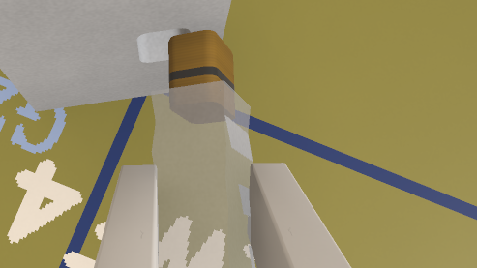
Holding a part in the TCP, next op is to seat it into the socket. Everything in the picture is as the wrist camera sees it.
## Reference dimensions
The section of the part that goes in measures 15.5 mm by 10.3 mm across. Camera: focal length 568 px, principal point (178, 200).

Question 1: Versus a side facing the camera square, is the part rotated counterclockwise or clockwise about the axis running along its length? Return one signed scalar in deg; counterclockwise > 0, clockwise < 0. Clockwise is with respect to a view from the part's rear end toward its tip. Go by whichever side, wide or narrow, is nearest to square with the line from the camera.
19
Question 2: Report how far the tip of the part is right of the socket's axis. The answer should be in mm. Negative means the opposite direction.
7.9
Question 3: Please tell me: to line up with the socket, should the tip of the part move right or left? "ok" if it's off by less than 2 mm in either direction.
left
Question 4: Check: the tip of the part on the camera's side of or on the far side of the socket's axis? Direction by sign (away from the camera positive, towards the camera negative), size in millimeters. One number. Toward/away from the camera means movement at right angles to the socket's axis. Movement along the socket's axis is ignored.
0.6
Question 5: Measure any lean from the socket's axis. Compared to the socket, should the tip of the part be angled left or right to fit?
Left.
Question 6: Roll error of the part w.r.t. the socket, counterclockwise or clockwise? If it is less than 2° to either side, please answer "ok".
counterclockwise
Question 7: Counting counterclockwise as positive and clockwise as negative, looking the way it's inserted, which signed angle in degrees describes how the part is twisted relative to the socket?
23°
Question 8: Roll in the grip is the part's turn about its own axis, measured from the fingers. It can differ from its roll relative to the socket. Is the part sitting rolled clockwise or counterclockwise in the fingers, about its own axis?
counterclockwise
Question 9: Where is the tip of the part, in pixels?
(201, 45)
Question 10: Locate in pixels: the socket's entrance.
(163, 46)
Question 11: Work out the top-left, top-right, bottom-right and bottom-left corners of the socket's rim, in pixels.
(136, 34), (190, 26), (187, 57), (140, 63)
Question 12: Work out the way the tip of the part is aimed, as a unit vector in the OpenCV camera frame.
[-0.02, -0.99, 0.12]
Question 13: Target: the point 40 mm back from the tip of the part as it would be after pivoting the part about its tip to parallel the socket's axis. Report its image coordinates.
(233, 233)
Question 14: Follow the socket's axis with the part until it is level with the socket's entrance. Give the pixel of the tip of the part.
(200, 41)
